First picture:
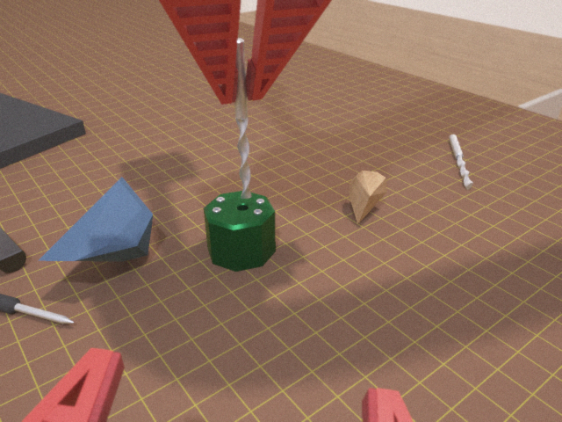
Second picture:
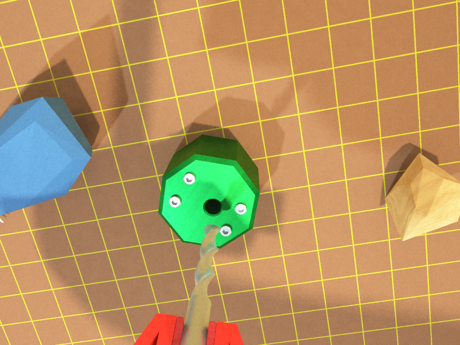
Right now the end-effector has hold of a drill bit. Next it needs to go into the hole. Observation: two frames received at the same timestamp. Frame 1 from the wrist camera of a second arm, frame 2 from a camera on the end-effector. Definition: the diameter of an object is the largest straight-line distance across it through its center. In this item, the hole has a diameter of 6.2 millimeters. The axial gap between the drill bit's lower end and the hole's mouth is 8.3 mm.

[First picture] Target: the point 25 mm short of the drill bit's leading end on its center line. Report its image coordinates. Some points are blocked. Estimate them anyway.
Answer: (243, 154)

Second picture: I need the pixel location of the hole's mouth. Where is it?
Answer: (212, 207)

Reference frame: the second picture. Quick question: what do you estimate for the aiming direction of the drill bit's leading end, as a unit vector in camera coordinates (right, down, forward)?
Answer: [0.04, -0.33, 0.94]

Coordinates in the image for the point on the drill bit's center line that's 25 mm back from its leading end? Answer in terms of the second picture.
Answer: (206, 264)

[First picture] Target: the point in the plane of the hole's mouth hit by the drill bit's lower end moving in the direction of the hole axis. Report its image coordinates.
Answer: (246, 210)

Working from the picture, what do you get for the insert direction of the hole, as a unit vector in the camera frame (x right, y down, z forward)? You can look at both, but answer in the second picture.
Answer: [0.04, -0.33, 0.94]

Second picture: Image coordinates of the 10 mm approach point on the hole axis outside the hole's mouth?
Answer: (210, 219)

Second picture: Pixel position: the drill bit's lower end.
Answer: (212, 227)

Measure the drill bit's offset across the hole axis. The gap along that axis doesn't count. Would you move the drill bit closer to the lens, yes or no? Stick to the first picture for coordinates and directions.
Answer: No

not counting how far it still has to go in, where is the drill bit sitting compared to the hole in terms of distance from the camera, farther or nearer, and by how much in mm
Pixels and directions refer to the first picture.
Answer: nearer, 4 mm

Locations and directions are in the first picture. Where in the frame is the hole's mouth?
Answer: (242, 207)

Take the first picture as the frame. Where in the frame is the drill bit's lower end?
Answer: (246, 197)

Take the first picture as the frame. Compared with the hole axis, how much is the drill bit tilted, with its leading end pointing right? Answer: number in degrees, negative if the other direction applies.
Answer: 0.3

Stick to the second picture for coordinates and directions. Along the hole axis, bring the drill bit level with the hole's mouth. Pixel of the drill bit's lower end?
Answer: (214, 218)

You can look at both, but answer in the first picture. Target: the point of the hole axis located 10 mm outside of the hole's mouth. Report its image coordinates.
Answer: (241, 191)

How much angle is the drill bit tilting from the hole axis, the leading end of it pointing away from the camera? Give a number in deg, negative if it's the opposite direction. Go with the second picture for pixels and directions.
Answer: 0.0

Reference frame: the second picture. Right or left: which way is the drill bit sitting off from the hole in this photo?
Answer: right

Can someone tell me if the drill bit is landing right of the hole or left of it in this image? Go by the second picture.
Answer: It's landing right of it.
